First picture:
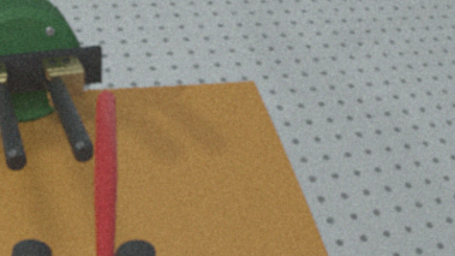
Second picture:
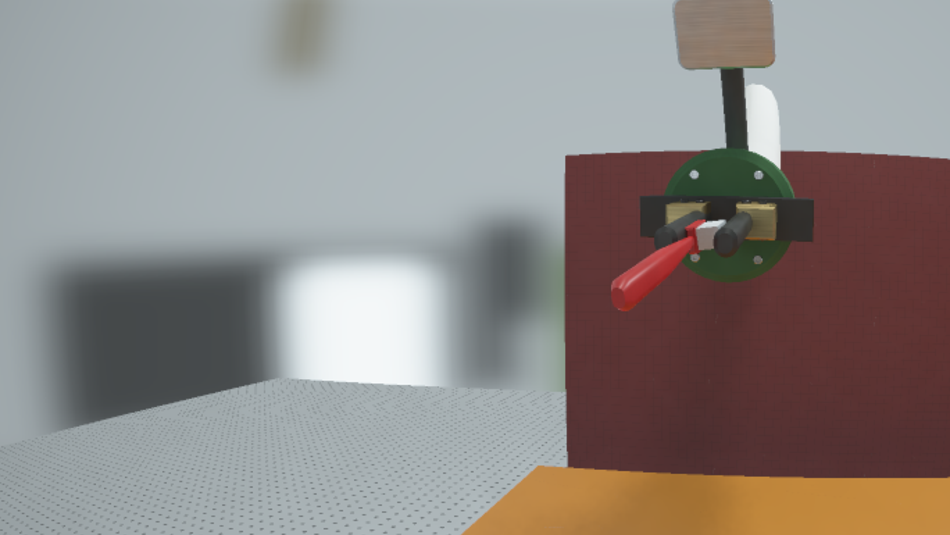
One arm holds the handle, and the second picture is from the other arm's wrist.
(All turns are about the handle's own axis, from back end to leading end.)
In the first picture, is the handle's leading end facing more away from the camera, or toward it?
away
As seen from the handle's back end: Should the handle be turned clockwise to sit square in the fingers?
no
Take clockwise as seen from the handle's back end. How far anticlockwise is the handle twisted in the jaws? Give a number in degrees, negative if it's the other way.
-8
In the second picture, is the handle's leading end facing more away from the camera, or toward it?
toward
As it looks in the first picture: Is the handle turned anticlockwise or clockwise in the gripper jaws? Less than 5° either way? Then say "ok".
clockwise
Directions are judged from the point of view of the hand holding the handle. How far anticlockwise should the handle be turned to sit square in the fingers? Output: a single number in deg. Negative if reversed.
8
